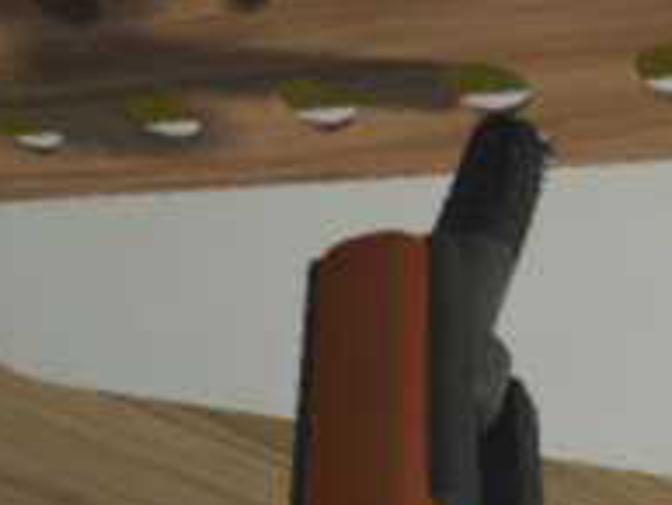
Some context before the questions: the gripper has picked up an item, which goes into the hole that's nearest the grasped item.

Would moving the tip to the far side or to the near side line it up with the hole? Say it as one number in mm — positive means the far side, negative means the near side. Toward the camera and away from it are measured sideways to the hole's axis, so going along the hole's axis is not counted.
1.6

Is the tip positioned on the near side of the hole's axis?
yes

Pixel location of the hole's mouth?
[485, 91]

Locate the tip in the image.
[513, 142]

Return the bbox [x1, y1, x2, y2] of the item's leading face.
[472, 112, 554, 170]

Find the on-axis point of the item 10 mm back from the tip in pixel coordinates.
[488, 210]

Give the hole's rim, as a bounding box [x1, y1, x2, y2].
[441, 62, 529, 118]

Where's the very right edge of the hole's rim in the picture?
[529, 99]

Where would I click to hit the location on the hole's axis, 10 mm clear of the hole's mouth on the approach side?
[471, 162]

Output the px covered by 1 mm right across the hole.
8.6

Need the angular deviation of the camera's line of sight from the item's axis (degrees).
51

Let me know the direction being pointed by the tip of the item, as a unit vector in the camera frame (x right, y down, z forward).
[0.30, -0.82, 0.48]

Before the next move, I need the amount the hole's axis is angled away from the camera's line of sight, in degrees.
54

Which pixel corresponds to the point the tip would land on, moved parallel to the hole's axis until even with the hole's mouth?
[522, 89]

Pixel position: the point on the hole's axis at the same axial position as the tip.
[475, 143]
